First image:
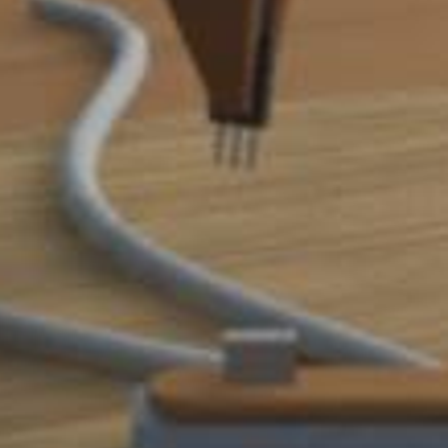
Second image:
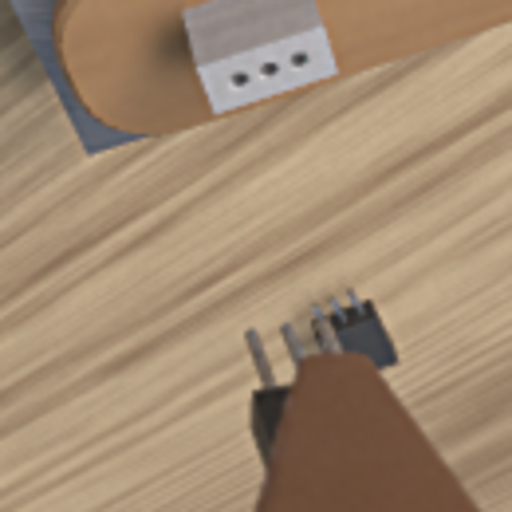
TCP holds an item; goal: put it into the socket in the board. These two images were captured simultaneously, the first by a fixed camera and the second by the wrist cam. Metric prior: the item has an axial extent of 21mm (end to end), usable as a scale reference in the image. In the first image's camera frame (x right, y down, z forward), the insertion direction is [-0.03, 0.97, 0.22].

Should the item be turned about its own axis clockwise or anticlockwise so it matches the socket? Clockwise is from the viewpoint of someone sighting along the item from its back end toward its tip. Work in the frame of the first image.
Anticlockwise
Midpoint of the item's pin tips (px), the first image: (233, 167)
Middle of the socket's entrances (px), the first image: (260, 334)
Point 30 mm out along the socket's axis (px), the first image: (262, 136)
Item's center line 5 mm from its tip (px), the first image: (237, 134)
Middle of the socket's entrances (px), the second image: (268, 70)
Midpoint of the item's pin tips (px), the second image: (286, 327)
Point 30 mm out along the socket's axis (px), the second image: (361, 366)
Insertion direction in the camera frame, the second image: [-0.15, -0.69, 0.71]
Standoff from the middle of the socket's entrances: 25.2 mm
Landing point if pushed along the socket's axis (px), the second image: (219, 84)
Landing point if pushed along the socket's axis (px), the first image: (232, 333)
